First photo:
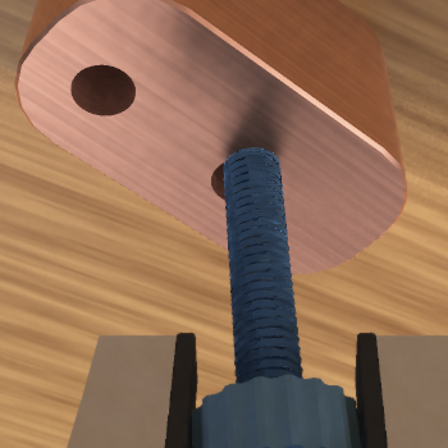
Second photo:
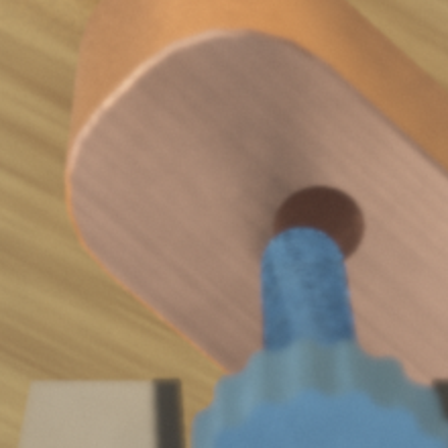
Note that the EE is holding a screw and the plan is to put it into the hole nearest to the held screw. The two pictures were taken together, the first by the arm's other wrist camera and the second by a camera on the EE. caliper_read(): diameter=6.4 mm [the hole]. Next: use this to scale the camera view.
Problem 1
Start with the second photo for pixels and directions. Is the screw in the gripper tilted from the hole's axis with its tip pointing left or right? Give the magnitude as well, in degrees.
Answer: Right, 2°
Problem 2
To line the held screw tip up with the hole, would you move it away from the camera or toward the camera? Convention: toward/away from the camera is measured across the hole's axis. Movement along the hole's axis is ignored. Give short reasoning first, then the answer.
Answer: The second photo: tip at [302, 267], hole at [318, 227]
The first photo: tip at [251, 164], hole at [241, 181]
Let g be the gap along the axis, d the offset away from the second photo's camera, and s the offset to the right in the second photo
s ≈ -1.7 mm
In the second photo it looks 2.4 mm out along the axis: 0.48 g + 0.88 d + 0.01 s = 2.4
In the first photo it looks -1.7 mm out along the axis: 0.69 g - 0.71 d + 0.17 s = -1.7
Solving: g = 0.5 mm, d = 2.5 mm
So: Toward
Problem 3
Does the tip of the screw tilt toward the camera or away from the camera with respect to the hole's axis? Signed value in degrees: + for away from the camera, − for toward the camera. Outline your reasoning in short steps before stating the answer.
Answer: If it were straight, the screw would be seen about 30° from end-on
It's seen about 22° from end-on
Its back end leans 30 - 22 = 8° toward the camera, so its tip points away from the camera
So: 8
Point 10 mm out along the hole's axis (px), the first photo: [241, 253]
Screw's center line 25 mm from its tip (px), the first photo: [270, 393]
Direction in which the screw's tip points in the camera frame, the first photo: [-0.08, -0.63, 0.77]
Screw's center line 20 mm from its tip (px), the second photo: [316, 402]
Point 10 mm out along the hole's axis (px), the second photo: [335, 304]
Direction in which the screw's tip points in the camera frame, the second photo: [0.07, -0.13, 0.99]
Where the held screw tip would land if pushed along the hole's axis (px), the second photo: [301, 263]
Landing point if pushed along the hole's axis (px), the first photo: [251, 161]
